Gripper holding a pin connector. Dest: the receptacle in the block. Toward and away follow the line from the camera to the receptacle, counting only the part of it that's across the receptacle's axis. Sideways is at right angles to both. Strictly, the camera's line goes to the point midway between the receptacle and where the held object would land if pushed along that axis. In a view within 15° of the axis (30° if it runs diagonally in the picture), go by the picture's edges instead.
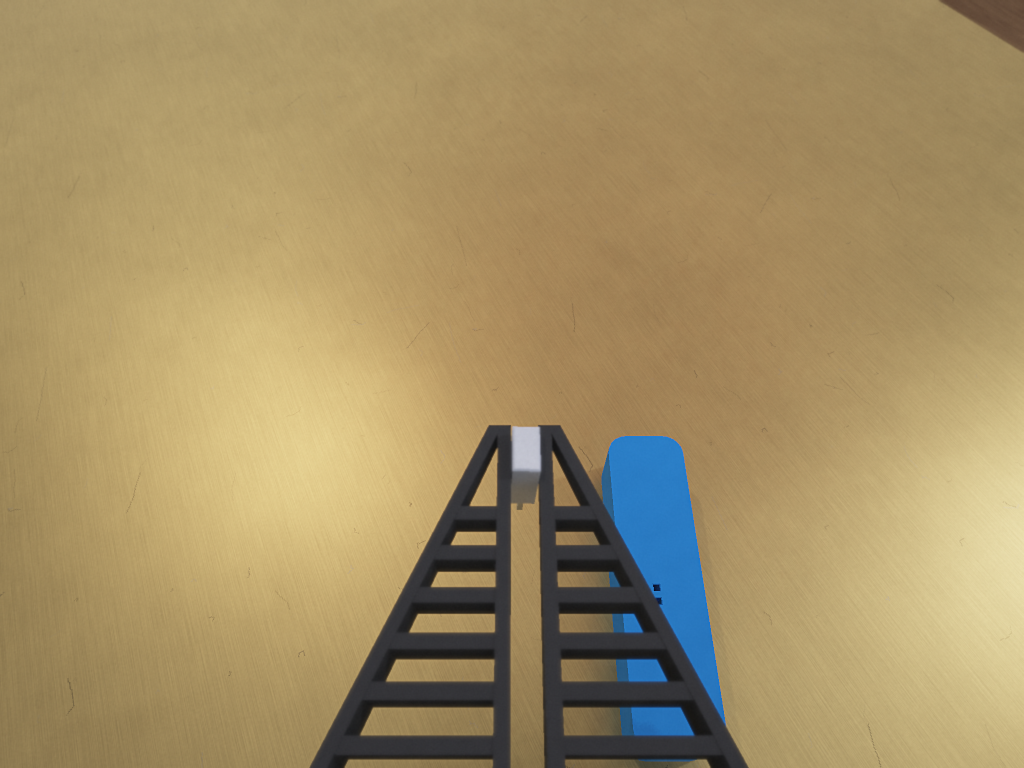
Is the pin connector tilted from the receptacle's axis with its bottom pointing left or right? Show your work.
Bottom at (519, 498)
20 mm back along its center line: (525, 452)
If it were straight, that would be at (520, 450)
The difference has a component of 5.5 px right
At about 5.99 px/mm, that's 5.5 / 5.99 = 0.9 mm
Its tail end leans asin(0.9 / 20) = 3° that way, so its bottom points left
Answer: left
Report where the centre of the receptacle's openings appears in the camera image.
(657, 594)
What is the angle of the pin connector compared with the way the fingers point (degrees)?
89°
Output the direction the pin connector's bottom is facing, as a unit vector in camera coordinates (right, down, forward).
[-0.04, 0.53, 0.85]
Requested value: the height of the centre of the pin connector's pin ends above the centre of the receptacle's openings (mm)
57.9 mm
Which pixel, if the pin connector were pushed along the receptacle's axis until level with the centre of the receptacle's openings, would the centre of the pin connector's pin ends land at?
(517, 584)
